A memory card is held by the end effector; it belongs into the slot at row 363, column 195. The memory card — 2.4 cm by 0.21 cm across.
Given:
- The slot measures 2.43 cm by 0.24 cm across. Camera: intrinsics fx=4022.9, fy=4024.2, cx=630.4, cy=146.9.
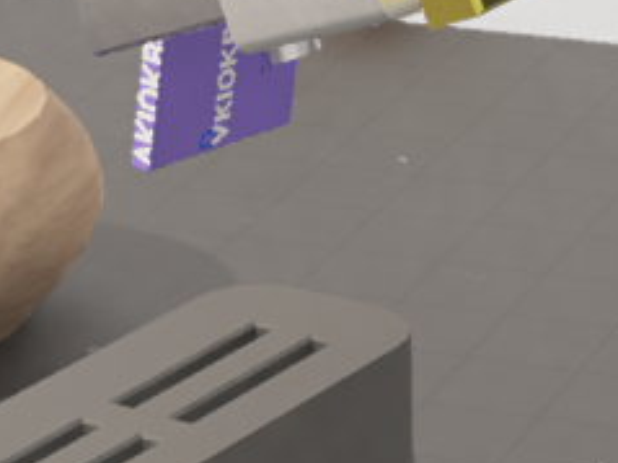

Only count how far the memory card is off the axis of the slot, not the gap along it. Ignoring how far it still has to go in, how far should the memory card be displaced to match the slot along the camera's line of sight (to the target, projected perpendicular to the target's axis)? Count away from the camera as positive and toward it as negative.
+2.7 mm
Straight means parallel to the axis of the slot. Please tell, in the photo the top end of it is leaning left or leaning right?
right
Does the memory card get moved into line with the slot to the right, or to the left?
left
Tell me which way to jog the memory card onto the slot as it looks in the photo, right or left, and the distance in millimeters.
Left, 2.7 millimeters
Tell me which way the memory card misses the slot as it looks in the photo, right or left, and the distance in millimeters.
Right, 2.7 millimeters
